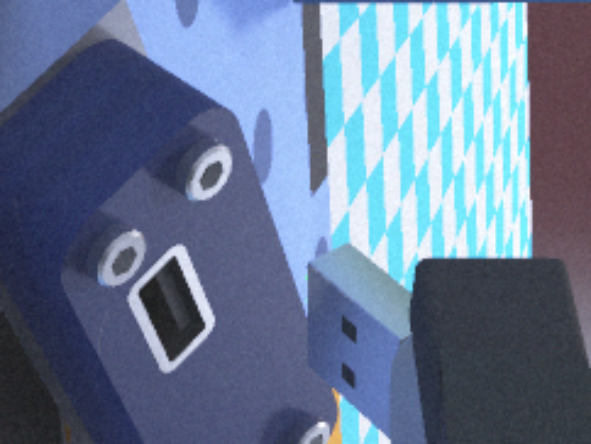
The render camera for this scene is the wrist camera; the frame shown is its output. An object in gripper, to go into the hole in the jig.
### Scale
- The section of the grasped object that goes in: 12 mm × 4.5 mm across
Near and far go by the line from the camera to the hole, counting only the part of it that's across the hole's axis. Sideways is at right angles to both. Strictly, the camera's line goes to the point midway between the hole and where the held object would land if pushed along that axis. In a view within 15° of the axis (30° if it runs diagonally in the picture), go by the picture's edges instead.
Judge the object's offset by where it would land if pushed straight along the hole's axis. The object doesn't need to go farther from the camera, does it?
No, it doesn't.

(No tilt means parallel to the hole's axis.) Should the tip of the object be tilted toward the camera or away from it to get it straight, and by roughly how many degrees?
Toward the camera, 8°

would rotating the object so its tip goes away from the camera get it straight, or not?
no

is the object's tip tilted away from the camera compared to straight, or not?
yes

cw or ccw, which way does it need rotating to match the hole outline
ccw

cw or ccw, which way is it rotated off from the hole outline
cw

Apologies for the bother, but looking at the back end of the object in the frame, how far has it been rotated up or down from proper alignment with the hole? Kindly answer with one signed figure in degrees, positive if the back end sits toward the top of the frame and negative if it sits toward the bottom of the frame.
-5°

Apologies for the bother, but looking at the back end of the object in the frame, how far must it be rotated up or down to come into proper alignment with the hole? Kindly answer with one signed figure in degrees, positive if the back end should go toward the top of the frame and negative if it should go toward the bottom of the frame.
+5°

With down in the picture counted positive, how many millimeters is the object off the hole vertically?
-8.2 mm

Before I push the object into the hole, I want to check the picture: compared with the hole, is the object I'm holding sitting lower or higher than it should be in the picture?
higher

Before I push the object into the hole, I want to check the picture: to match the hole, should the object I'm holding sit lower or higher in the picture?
lower
